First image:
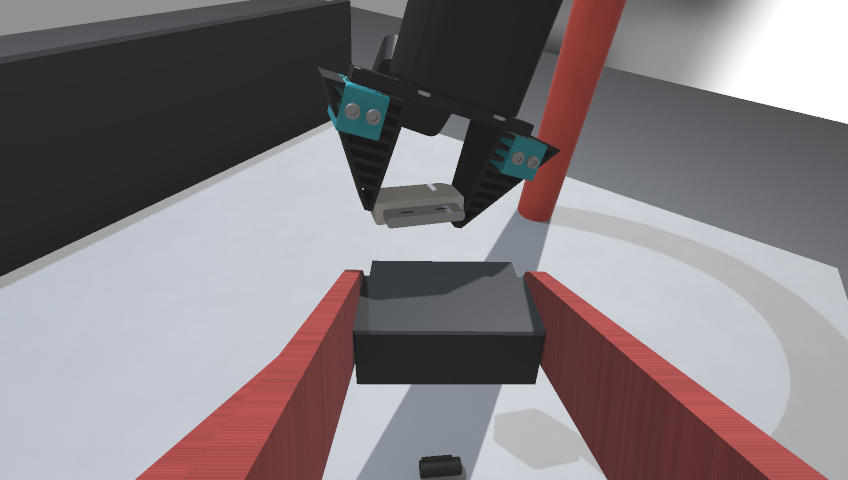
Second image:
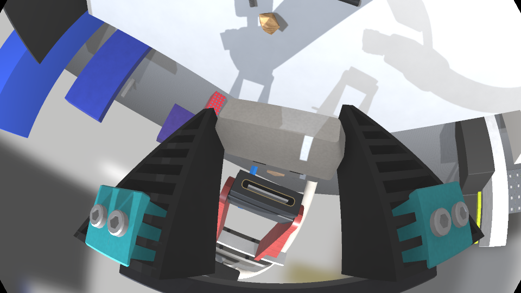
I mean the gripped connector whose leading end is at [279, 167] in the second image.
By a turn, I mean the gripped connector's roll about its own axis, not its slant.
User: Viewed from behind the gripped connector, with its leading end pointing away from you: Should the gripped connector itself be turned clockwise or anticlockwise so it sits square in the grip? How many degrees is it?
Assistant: 18 deg anticlockwise
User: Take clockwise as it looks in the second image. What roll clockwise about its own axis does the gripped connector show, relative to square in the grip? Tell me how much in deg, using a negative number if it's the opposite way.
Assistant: 18
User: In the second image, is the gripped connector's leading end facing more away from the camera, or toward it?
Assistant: away
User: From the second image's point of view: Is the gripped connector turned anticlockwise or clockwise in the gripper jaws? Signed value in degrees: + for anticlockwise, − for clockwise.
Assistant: -18
